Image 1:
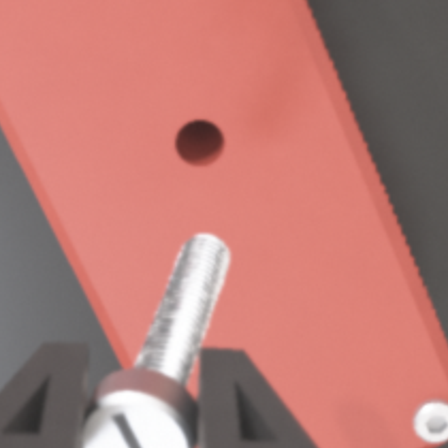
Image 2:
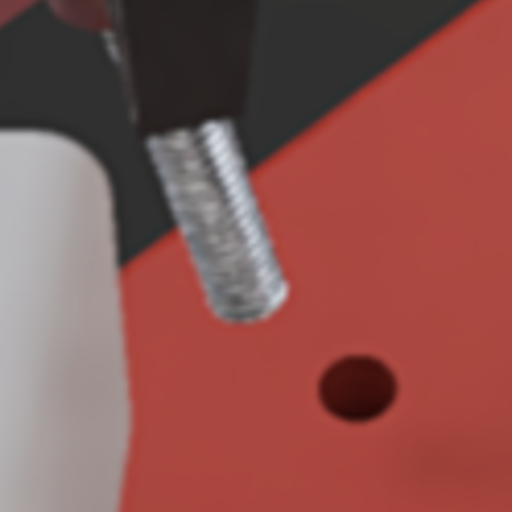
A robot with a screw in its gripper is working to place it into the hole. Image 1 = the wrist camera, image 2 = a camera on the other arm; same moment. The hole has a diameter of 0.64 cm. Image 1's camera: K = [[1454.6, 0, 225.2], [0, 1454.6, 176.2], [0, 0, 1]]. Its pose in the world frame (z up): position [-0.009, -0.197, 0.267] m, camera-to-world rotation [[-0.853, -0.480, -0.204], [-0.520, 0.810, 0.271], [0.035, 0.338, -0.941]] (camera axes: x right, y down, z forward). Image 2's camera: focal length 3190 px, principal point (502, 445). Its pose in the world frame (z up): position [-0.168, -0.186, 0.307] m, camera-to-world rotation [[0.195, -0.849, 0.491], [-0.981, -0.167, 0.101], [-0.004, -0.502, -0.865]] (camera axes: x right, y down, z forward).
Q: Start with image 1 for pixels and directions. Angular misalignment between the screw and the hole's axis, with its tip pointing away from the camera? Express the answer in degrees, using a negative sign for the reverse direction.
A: -6

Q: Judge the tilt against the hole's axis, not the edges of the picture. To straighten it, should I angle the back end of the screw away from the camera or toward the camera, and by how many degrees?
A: Toward the camera, 6 degrees
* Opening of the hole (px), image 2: (357, 388)
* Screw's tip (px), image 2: (248, 296)
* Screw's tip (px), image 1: (206, 254)
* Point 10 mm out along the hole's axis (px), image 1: (201, 169)
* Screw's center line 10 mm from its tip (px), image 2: (214, 205)

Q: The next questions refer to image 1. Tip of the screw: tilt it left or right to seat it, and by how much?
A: Left by 12°

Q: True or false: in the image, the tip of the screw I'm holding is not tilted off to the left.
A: True
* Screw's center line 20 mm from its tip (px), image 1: (172, 345)
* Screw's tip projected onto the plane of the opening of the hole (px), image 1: (203, 200)

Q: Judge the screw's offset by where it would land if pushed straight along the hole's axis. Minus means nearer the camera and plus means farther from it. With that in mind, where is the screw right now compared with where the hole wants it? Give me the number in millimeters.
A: +8 mm
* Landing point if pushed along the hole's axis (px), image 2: (265, 421)
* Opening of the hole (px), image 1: (199, 143)
